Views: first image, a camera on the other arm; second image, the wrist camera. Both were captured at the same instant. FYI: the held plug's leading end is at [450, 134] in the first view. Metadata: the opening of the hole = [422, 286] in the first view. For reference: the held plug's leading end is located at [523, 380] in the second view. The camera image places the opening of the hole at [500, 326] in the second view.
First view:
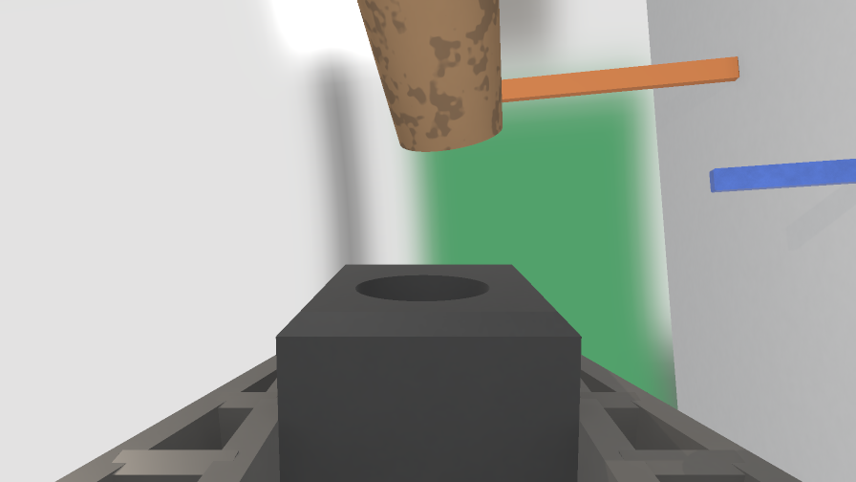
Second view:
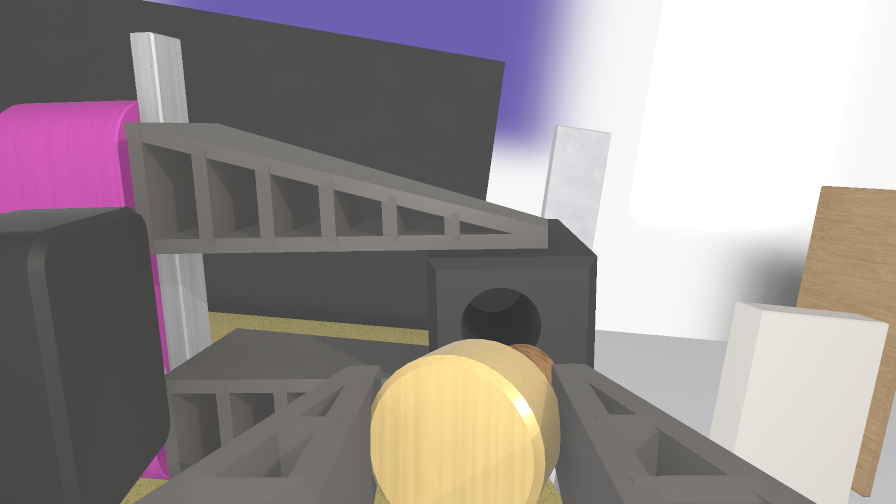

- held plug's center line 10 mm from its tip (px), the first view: [437, 51]
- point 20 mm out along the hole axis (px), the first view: [422, 121]
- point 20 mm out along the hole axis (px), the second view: [508, 365]
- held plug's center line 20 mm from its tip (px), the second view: [489, 412]
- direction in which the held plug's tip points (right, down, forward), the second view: [0.36, -0.02, 0.93]
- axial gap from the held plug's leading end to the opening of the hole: 19 mm
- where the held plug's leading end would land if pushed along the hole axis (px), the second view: [513, 342]
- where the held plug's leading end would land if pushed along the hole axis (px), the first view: [450, 282]

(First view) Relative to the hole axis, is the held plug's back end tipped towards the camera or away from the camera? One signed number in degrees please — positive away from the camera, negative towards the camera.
-19.9

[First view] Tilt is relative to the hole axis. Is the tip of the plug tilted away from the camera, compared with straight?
Yes

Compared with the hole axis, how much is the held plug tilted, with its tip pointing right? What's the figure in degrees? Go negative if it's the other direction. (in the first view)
+9.7

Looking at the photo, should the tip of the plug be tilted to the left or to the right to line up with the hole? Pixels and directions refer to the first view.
To the left.

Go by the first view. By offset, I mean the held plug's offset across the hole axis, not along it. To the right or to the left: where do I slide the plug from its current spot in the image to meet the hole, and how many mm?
To the left, 3 mm

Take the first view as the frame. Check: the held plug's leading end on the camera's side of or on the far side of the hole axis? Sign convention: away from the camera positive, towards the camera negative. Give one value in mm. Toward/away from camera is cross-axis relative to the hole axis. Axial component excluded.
+3

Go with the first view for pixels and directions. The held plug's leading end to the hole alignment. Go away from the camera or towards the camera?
towards

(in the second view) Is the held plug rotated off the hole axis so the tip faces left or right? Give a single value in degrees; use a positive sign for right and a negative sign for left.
+16.9

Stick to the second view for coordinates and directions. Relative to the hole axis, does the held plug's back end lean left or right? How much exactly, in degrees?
16.9° left
